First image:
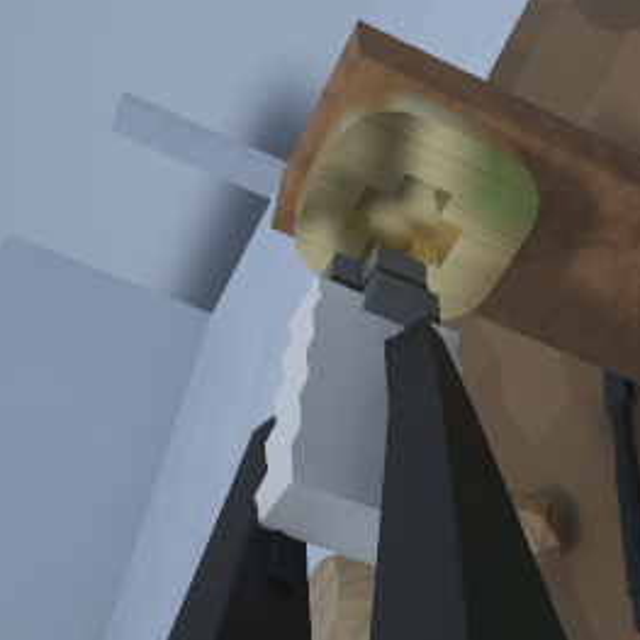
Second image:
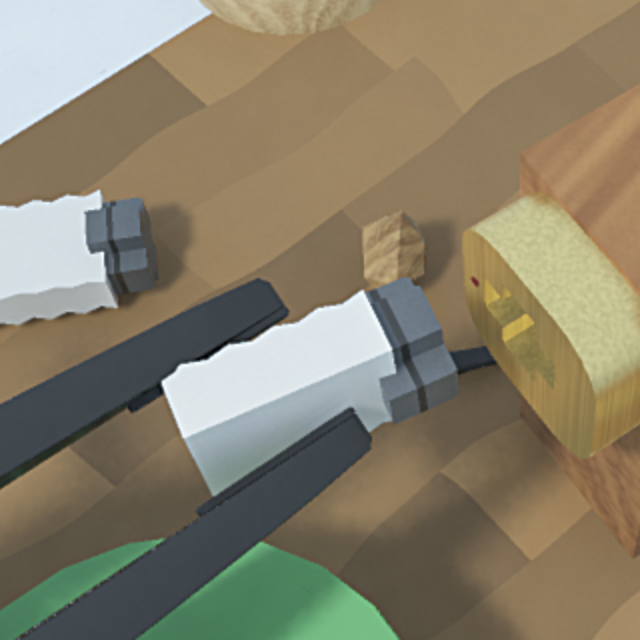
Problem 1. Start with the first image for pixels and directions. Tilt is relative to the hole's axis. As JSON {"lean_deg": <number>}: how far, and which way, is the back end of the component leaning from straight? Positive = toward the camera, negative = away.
{"lean_deg": -8.5}

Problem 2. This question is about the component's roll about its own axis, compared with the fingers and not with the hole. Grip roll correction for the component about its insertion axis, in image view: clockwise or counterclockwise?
clockwise

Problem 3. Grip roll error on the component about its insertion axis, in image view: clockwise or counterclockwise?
counterclockwise

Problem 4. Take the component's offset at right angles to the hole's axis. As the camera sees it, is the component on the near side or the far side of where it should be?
the far side

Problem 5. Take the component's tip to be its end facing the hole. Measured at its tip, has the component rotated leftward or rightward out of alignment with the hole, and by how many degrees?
Rightward, 4.3°

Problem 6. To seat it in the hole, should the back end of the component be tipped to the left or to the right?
right

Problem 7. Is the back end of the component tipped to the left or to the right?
left

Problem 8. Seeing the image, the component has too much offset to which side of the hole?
The left

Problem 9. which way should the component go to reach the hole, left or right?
right
